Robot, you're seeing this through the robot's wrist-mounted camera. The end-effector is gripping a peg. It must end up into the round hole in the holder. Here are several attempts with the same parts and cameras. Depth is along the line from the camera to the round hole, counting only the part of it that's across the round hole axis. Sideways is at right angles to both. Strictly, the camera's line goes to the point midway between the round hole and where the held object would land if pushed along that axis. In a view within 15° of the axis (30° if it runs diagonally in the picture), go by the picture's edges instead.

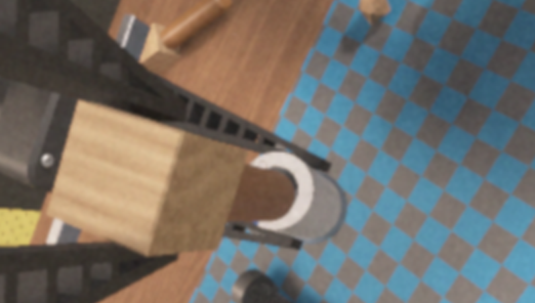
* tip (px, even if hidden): (271, 196)
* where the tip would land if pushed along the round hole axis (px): (279, 199)

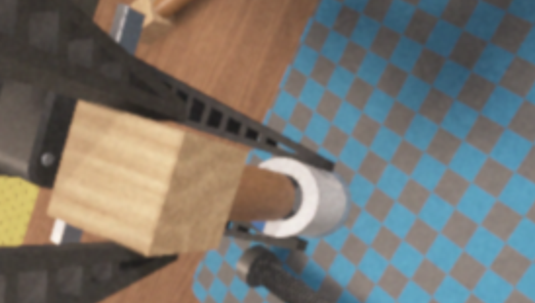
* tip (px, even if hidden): (271, 196)
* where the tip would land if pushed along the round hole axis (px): (279, 197)

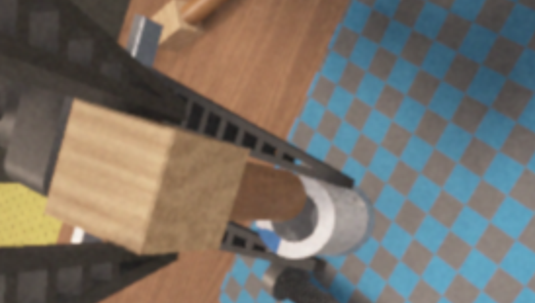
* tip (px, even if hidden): (283, 195)
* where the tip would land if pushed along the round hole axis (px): (284, 196)

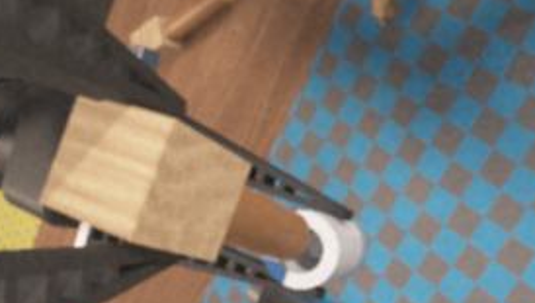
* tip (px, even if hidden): (287, 236)
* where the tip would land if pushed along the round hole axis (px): (298, 235)

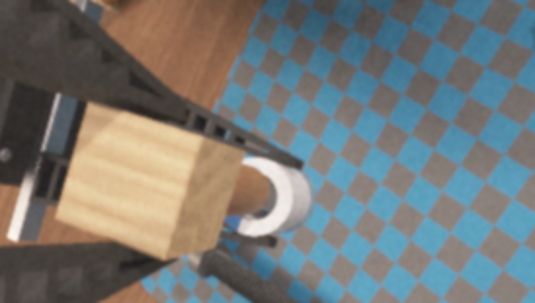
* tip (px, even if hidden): (246, 190)
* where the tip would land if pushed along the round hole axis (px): (251, 190)

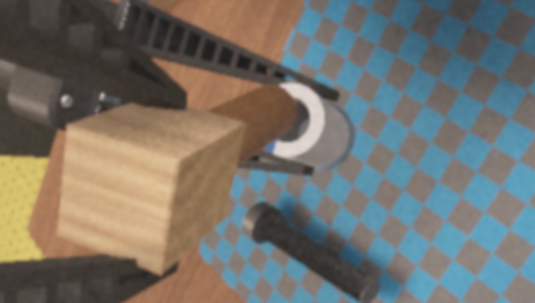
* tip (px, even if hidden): (273, 109)
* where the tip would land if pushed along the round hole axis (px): (297, 123)

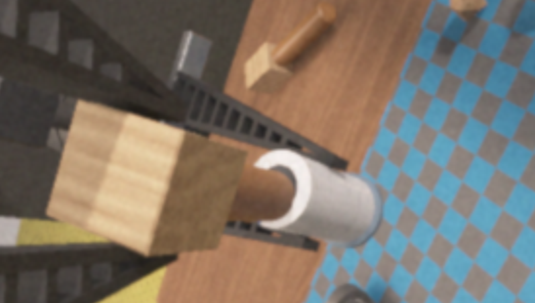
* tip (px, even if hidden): (271, 196)
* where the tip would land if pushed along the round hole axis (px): (282, 199)

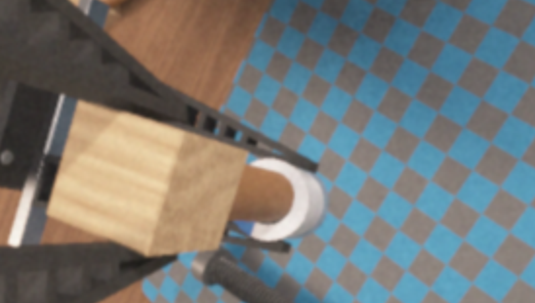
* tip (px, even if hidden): (271, 196)
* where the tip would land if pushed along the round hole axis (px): (272, 196)
